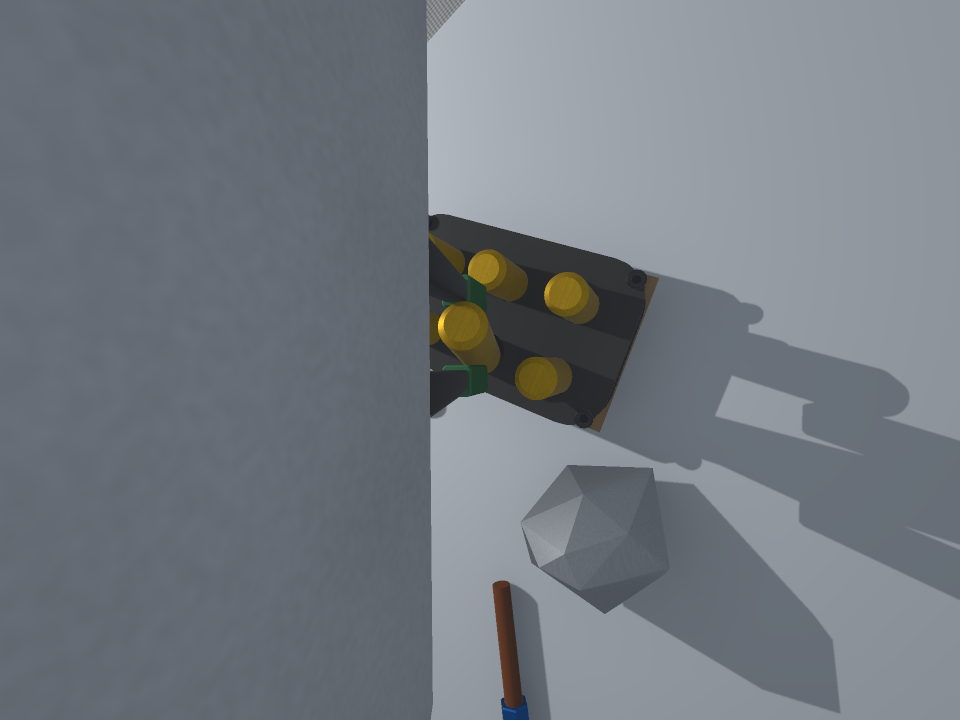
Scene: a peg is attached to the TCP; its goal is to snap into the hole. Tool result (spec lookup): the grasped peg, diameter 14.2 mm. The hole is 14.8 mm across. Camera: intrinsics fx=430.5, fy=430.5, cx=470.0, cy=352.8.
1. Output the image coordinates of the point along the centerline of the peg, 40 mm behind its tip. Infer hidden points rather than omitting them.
x=464, y=328

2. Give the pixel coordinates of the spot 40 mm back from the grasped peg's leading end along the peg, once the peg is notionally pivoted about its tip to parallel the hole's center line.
x=432, y=354

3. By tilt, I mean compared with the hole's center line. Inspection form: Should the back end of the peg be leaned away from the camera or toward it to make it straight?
The back end should be leaned 13° away from the camera.

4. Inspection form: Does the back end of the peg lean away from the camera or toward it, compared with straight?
The back end leans 13° toward the camera.

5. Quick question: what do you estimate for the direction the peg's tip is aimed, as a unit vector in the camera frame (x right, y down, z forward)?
[0.15, 0.21, 0.97]

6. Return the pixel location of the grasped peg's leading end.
x=482, y=356

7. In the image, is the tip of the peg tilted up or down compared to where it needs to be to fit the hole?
down

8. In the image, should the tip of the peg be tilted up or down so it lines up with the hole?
up

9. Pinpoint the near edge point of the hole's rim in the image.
x=503, y=351

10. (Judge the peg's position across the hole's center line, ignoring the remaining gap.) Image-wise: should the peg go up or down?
Up

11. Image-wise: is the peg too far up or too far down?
Too far down

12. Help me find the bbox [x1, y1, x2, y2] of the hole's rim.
[469, 332, 503, 368]

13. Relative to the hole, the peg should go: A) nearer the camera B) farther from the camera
B

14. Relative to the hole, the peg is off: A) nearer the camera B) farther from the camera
A

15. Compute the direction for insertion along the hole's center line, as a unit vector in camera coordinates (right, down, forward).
[0.39, 0.02, 0.92]

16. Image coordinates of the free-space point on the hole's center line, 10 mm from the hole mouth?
x=477, y=350

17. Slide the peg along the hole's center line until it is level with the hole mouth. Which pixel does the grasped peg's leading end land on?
x=494, y=356

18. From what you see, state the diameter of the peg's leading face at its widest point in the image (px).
27 px

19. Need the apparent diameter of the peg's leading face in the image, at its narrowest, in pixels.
26 px

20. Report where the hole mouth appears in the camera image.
x=486, y=350

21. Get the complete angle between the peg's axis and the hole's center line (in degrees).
17°
